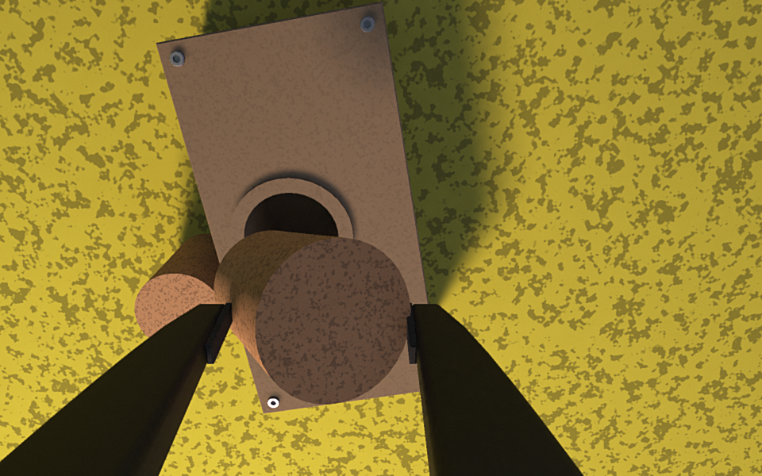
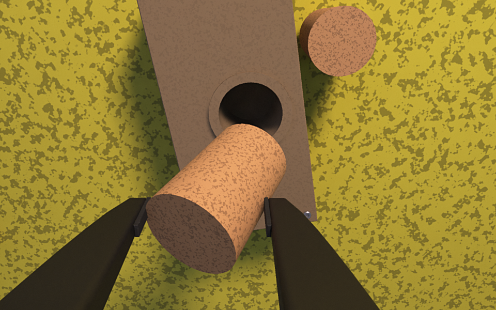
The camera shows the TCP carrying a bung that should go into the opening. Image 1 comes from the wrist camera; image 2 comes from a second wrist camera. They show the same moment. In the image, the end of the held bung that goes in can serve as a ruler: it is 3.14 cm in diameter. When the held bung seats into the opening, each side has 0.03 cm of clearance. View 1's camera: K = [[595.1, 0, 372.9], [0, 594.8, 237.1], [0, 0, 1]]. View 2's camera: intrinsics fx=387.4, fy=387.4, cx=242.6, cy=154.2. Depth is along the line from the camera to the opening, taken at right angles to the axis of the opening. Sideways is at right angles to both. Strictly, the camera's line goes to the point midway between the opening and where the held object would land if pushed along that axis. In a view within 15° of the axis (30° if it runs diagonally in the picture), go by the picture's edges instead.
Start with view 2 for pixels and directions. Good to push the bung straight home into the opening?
No. Tilt the bung's back end 28° to the right and 15° nearer to the camera, pivoting on its leading end. Shift the bung 1 mm to the right and 4 mm nearer to the camera. Then slide it straight in.
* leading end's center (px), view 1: [270, 286]
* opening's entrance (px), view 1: [291, 238]
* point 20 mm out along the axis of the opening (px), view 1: [283, 262]
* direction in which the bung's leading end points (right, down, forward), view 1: [-0.45, -0.08, 0.89]
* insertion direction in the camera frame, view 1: [0.00, -0.37, 0.93]
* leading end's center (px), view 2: [251, 156]
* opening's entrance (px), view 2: [250, 114]
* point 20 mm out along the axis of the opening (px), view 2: [251, 126]
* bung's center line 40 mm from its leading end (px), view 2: [196, 225]
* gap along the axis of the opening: 46 mm
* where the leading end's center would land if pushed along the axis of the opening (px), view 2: [249, 122]
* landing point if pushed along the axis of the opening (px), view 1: [292, 225]
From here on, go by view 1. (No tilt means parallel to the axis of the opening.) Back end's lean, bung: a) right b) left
a
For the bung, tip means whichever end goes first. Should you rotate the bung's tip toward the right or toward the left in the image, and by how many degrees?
Toward the right, 19°
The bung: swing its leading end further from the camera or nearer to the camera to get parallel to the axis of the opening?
nearer
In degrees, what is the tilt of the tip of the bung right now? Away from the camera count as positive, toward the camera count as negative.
+25°
